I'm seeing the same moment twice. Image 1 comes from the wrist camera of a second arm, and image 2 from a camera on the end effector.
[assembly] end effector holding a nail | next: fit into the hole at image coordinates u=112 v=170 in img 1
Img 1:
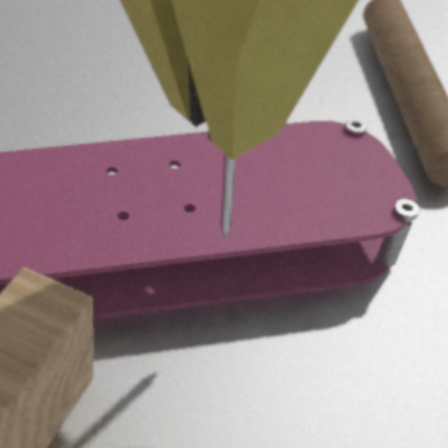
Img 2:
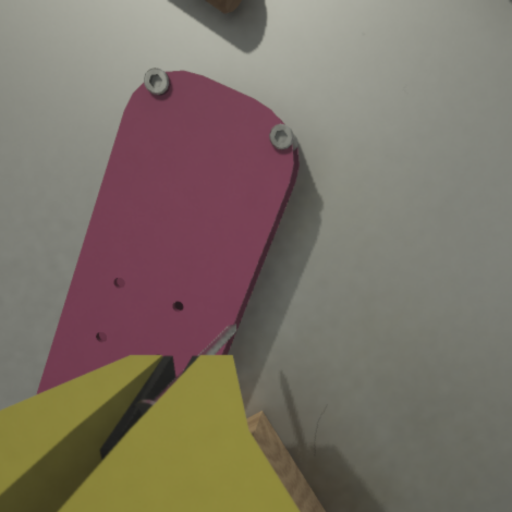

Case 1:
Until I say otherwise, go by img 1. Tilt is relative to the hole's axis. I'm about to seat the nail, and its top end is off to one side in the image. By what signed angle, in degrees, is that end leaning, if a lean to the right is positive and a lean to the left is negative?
-4°
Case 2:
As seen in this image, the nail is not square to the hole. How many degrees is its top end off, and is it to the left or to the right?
4 degrees, to the left
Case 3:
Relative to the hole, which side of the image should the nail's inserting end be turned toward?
Left
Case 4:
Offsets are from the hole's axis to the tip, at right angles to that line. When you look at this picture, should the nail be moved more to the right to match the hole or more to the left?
left
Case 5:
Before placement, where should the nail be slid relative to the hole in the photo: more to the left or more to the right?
It should be slid more to the left.
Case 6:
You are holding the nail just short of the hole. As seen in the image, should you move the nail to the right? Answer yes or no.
No
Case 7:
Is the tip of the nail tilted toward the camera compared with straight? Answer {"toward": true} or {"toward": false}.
{"toward": true}
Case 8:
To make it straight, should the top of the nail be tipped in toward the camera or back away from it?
It should be tipped 3 degrees in toward the camera.
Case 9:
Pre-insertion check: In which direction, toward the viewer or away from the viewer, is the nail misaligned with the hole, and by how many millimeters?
Toward the viewer, 25.2 mm
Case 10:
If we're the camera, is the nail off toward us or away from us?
toward us
